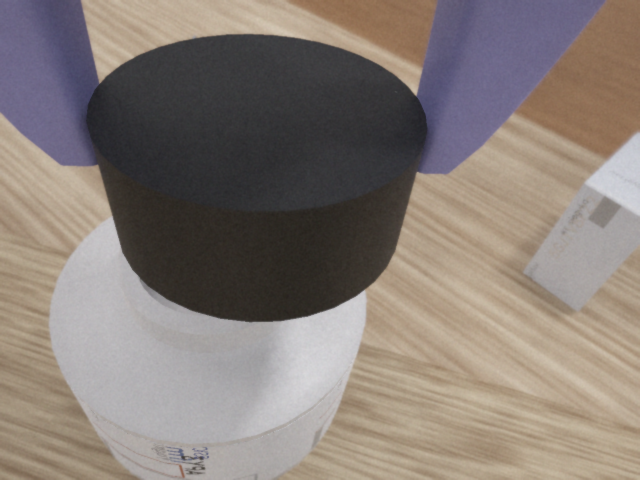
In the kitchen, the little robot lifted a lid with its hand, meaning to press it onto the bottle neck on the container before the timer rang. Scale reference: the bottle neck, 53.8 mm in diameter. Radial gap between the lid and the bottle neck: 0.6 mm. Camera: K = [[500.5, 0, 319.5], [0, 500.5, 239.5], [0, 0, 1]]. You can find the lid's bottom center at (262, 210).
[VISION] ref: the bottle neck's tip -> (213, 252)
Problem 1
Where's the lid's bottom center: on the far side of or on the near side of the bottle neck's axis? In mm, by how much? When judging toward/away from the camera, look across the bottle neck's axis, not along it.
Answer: 20.9 mm to the near side
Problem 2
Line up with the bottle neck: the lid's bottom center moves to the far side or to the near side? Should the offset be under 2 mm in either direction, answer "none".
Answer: far side
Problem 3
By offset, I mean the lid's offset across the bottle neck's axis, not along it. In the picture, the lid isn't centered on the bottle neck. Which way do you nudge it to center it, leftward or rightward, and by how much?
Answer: Leftward, 12.1 mm
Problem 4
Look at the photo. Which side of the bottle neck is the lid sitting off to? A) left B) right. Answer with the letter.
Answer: B
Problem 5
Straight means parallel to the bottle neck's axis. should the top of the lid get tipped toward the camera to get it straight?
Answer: yes
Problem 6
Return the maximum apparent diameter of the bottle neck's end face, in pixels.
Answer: 181
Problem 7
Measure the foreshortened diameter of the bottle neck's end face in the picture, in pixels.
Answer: 137
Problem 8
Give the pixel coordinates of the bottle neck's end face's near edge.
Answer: (212, 328)
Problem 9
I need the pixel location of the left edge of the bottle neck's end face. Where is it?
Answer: (121, 254)
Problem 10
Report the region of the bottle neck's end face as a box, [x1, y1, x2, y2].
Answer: [121, 191, 300, 328]
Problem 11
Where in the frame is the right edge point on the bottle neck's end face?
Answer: (300, 250)
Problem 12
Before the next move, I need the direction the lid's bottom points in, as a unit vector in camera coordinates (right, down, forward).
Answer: [-0.08, 0.71, 0.70]
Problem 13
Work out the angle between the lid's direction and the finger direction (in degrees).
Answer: 0.0
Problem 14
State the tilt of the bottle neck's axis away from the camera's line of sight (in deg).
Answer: 39.6
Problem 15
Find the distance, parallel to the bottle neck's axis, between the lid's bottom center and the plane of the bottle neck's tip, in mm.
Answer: 38.7 mm
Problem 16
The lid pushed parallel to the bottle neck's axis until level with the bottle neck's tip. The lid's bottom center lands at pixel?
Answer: (258, 310)
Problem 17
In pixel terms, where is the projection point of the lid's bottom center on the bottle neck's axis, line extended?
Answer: (206, 147)
